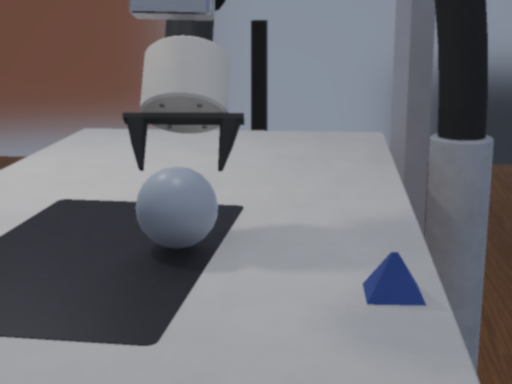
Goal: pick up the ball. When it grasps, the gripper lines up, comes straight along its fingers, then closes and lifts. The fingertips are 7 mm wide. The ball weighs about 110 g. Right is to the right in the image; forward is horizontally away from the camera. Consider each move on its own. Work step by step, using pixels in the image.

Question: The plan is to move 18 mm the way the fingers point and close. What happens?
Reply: Open fingertips: (141, 188) and (217, 188)
Their height above the table: 49 mm
Way in: clear.
The fingers overlap it by 16 mm from their tips.
They meet a corner or a slope.
That's too steep for friction to hold.
Answer: It slips out of the fingers as they lift.

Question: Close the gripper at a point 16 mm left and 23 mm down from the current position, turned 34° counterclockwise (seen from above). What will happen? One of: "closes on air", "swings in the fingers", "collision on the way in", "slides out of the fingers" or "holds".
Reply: Open fingertips: (128, 199) and (197, 190)
Their height above the table: 40 mm
Way in: clear.
The fingers overlap it by 10 mm from their tips.
They meet a corner or a slope.
That's too steep for friction to hold.
Answer: slides out of the fingers

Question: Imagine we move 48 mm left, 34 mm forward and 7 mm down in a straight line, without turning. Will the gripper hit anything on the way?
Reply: Path of the gripper's tip: (180, 170) to (133, 170)
Height above the table: 63 mm to 56 mm
Nothing is in the way.
Answer: No.

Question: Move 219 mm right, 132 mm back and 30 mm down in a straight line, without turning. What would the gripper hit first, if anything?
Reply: Path of the gripper's tip: (180, 170) to (458, 245)
Height above the table: 63 mm to 34 mm
After 19 mm, a finger hits the ball at (159, 173).
Answer: The ball
